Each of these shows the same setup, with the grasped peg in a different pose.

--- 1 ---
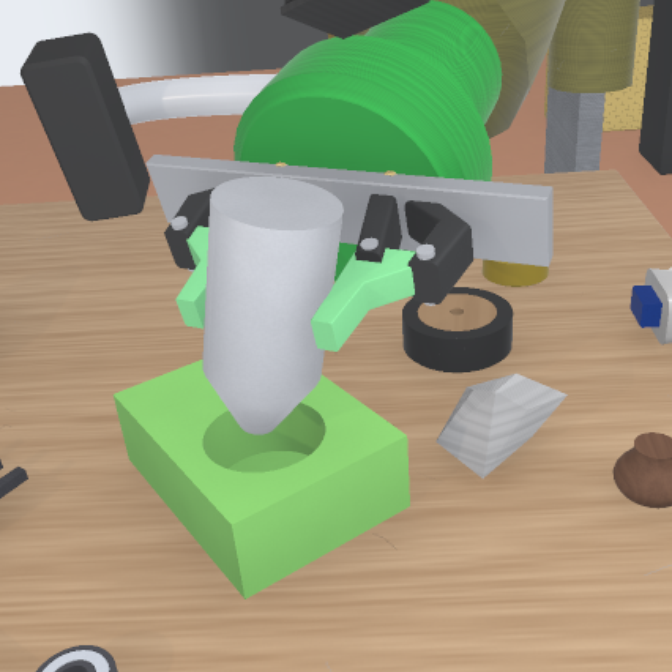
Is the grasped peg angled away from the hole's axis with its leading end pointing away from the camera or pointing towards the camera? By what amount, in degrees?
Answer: away, 4°
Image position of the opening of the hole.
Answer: (264, 433)
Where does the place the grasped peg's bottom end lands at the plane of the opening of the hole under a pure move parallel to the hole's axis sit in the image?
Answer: (259, 439)
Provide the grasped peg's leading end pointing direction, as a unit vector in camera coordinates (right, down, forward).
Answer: [-0.13, 0.85, 0.51]

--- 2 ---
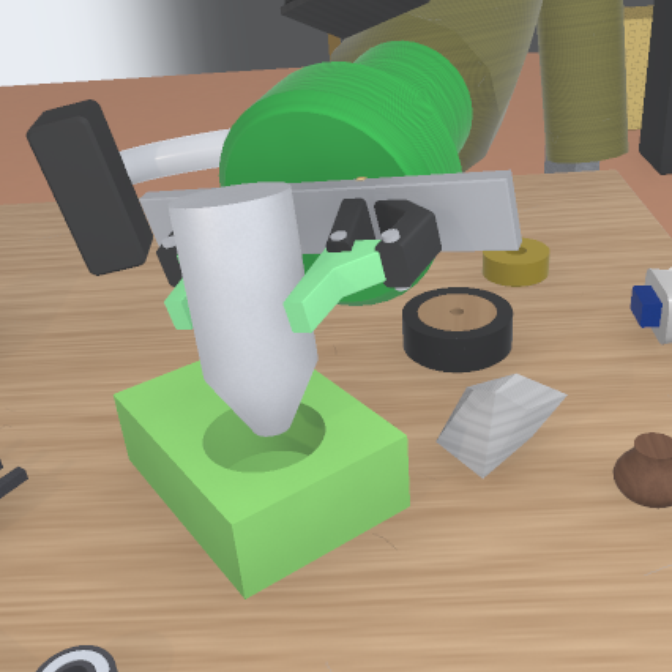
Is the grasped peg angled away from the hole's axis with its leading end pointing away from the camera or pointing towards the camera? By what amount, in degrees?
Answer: towards, 11°
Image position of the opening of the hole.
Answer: (264, 433)
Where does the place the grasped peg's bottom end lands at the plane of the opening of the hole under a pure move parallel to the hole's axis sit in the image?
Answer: (273, 435)
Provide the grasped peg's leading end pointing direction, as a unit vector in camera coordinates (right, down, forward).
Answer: [0.13, 0.94, 0.32]

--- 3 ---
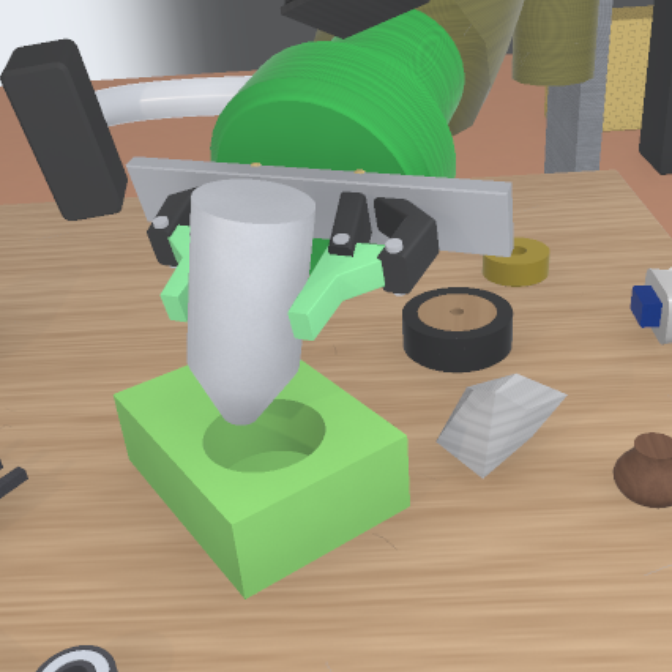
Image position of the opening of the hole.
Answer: (264, 433)
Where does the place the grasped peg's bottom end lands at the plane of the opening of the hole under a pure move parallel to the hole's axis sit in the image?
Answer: (240, 418)
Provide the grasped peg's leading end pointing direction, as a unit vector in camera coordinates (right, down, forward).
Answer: [-0.12, 0.87, 0.48]

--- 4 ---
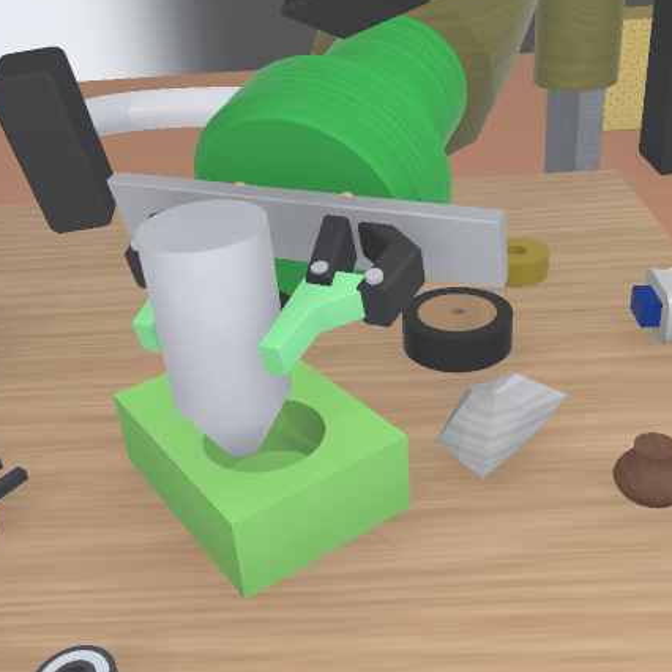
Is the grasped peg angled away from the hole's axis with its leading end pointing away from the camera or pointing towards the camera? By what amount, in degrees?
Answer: away, 1°
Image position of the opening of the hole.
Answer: (264, 433)
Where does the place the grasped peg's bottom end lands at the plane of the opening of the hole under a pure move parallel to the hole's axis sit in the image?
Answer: (243, 445)
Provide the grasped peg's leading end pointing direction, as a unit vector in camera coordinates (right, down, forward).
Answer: [0.08, 0.86, 0.51]

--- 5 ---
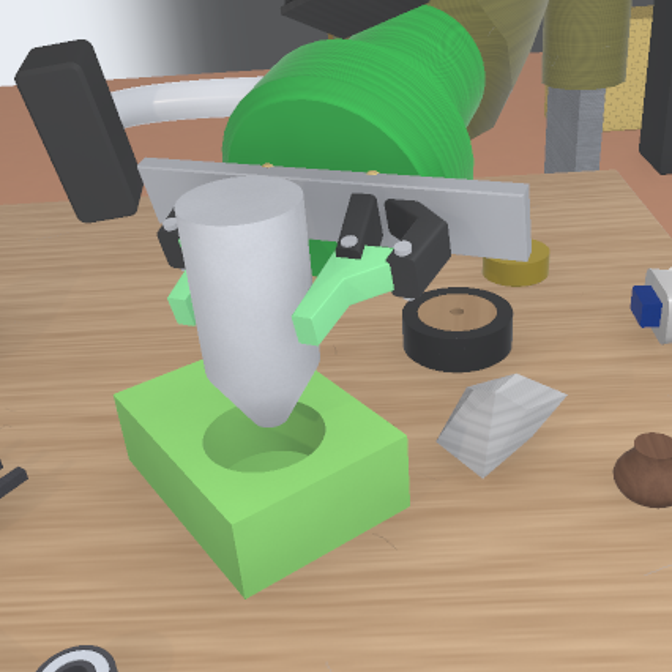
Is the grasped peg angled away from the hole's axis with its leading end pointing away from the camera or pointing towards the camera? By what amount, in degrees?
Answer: away, 2°
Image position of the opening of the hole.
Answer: (264, 433)
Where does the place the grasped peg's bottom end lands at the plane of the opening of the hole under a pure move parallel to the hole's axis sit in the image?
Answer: (272, 425)
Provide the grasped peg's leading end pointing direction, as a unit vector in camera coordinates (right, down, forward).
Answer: [0.06, 0.85, 0.52]

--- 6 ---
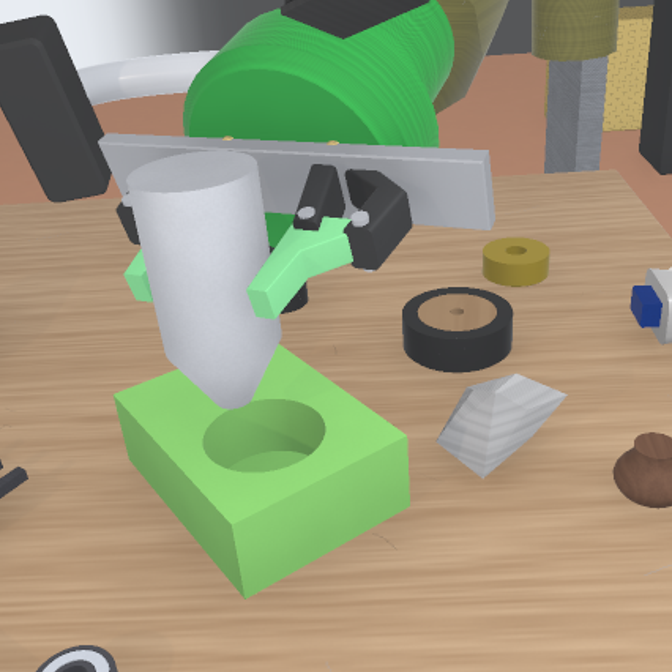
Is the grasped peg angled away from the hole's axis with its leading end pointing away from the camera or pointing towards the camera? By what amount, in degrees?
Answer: towards, 1°
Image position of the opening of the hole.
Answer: (264, 433)
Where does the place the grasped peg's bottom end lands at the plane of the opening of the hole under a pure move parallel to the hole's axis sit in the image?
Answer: (239, 429)
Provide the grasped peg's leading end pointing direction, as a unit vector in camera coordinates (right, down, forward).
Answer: [0.08, 0.87, 0.48]

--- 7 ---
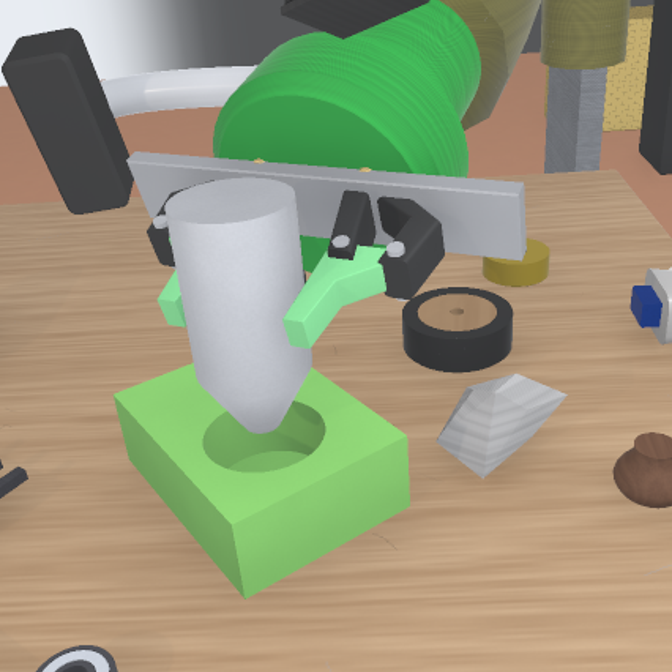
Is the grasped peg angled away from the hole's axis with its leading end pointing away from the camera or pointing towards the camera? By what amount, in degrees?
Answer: 0°
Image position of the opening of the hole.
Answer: (264, 433)
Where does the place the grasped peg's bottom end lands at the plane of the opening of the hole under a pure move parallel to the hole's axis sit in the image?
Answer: (264, 433)
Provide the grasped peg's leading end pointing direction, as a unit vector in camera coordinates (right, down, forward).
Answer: [0.06, 0.87, 0.49]

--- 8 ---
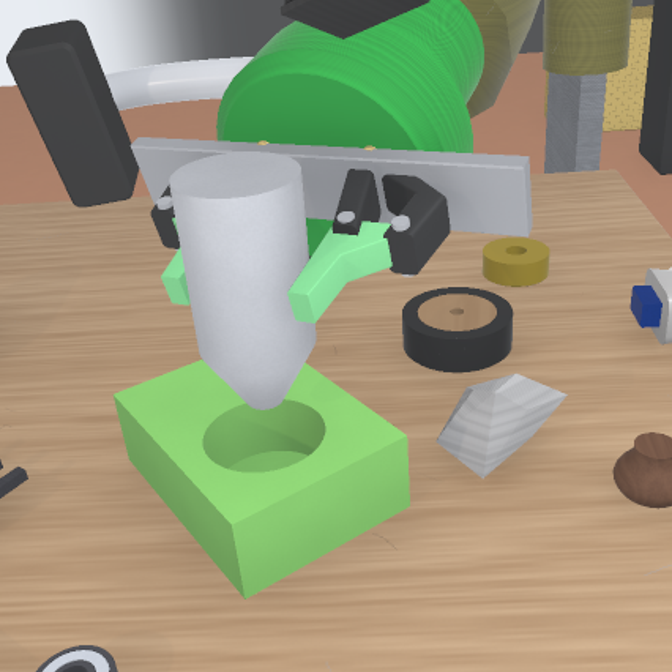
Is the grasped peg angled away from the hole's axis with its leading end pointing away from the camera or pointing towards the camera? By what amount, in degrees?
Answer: away, 2°
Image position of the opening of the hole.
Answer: (264, 433)
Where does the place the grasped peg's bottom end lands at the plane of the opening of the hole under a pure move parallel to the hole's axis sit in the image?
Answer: (269, 427)
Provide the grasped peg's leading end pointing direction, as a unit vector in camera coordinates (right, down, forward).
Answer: [0.05, 0.86, 0.51]
